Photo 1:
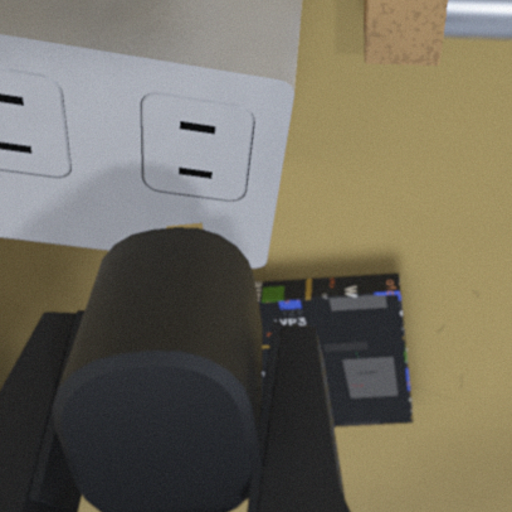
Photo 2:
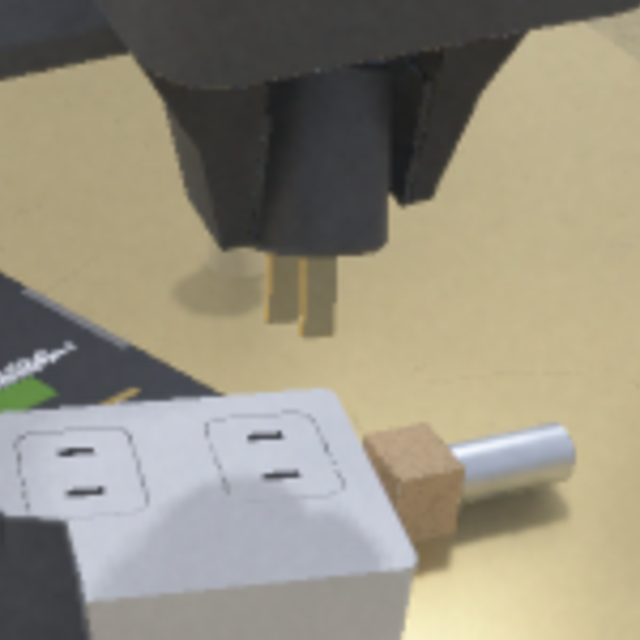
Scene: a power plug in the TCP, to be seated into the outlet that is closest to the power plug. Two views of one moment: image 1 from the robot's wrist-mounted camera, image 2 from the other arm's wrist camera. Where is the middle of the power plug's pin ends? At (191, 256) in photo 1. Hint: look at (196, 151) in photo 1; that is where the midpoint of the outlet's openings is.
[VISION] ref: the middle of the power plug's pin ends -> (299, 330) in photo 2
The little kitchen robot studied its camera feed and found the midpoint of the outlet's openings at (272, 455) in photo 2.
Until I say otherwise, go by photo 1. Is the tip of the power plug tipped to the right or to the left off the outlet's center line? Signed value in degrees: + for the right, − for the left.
-1
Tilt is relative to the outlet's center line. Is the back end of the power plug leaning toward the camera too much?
Yes
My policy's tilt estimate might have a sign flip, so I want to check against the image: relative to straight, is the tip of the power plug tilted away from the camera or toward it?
The tip is tilted away from the camera.
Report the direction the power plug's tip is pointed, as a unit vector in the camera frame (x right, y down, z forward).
[-0.12, -0.53, 0.84]
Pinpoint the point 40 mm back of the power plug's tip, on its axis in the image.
(167, 408)
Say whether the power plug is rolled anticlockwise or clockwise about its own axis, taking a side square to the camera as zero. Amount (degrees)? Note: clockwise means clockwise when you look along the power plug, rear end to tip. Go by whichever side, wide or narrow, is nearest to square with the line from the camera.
anticlockwise, 17°
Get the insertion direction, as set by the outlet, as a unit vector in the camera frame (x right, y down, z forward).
[-0.01, -0.77, 0.64]
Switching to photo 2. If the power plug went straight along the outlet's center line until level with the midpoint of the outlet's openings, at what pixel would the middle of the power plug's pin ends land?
(287, 455)
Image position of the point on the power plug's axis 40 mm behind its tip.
(305, 105)
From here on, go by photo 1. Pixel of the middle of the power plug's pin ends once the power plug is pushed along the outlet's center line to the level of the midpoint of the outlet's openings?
(210, 154)
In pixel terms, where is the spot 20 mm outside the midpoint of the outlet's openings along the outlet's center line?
(182, 223)
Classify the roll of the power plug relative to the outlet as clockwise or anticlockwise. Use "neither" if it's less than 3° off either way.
anticlockwise
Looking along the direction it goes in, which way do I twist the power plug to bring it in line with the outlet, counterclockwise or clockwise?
Twist it 13° clockwise.
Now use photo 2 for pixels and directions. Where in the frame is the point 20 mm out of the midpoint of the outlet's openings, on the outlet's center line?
(280, 365)
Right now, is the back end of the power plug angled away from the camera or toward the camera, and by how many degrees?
Away from the camera, 18 degrees
